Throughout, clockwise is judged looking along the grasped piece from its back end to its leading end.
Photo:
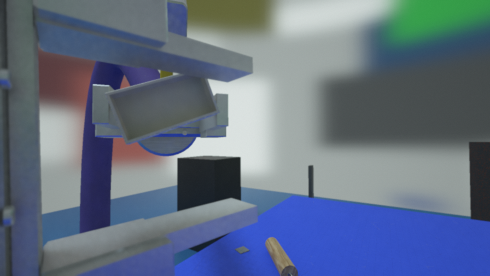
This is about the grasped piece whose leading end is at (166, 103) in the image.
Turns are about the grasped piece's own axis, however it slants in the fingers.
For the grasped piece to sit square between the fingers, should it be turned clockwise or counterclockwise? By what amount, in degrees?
Counterclockwise, 21 degrees
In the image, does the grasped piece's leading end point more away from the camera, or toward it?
Toward
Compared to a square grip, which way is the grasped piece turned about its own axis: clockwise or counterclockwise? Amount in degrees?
Clockwise, 21 degrees
